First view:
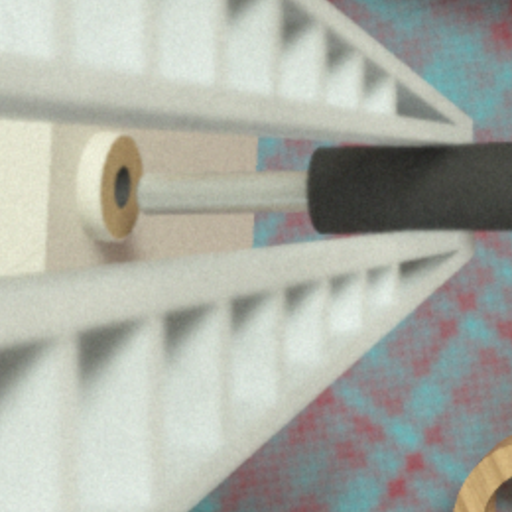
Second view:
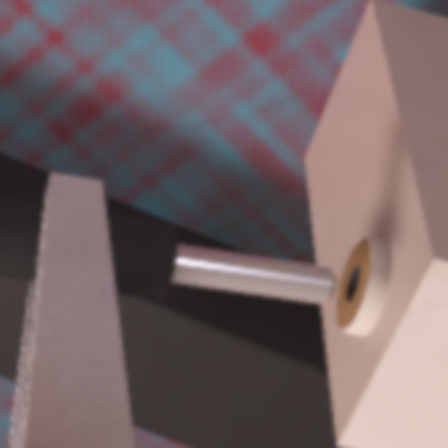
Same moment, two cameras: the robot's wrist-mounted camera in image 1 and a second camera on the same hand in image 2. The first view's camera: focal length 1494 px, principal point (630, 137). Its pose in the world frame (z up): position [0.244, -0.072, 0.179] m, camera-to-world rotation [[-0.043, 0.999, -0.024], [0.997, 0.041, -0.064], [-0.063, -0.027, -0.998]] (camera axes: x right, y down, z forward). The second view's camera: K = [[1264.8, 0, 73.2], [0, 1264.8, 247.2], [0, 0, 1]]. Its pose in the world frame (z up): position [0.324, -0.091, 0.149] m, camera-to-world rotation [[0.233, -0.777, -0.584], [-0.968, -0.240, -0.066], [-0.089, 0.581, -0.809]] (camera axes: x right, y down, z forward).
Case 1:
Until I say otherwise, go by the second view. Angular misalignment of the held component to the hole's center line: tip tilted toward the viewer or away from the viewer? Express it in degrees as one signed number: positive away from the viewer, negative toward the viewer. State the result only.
1
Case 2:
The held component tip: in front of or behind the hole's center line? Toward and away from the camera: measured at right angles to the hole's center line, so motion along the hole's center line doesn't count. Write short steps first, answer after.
The second view: tip at (331, 286), hole at (353, 283)
The first view: tip at (141, 194), hole at (122, 187)
Let g be the gap along the axis, d the offset away from the second view's camera, and s the offset downward in the second view
s ≈ 0.8 mm
In the second view it looks 2.1 mm out along the axis: 0.96 g + 0.28 d = 2.1
In the first view it looks 0.6 mm across the axis (down is positive): -0.59 d - 0.81 s = 0.6
Solving: g = 2.8 mm, d = -2.1 mm
=> In front
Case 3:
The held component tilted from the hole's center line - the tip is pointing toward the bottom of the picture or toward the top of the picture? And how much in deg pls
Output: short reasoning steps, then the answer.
Tip at (331, 286)
30 mm back along its center line: (56, 245)
If it were straight, that would be at (61, 218)
The difference has a component of 27.1 px toward the bottom of the picture
At about 9.46 px/mm, that's 27.1 / 9.46 = 2.9 mm
Its tail end leans asin(2.9 / 30) = 6° that way, so its tip points toward the top of the picture
=> Up, 6 degrees
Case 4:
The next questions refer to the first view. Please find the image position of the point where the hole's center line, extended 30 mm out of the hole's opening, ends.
(425, 200)
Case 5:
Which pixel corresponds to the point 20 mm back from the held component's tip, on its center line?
(341, 190)
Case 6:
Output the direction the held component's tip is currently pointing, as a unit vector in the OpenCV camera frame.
[-0.99, 0.03, 0.13]
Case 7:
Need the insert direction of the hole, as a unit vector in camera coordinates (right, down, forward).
[-1.00, -0.04, 0.06]
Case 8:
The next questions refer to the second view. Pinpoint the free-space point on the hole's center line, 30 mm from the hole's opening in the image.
(88, 217)
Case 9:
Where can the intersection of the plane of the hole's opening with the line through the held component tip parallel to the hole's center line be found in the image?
(357, 292)
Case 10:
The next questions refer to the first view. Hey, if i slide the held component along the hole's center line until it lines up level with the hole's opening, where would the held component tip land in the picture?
(112, 193)
